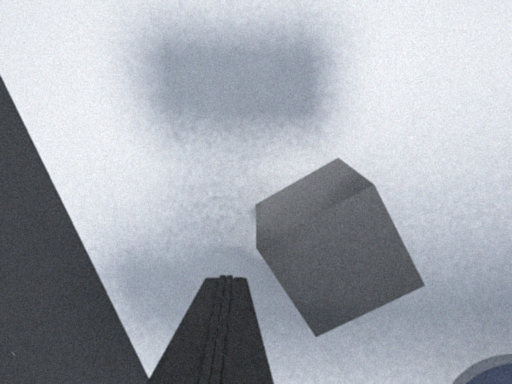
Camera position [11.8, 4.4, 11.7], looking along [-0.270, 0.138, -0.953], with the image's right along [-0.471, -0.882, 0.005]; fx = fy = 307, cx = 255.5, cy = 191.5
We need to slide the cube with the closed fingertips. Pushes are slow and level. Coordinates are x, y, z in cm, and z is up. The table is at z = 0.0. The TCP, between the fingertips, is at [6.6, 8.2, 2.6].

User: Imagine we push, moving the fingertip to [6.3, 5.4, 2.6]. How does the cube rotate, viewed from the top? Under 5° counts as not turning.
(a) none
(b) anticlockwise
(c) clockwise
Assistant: a

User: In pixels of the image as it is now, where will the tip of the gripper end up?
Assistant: [306, 261]

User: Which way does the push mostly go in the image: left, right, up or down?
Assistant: right

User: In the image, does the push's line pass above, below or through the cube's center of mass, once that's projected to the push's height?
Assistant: Through it
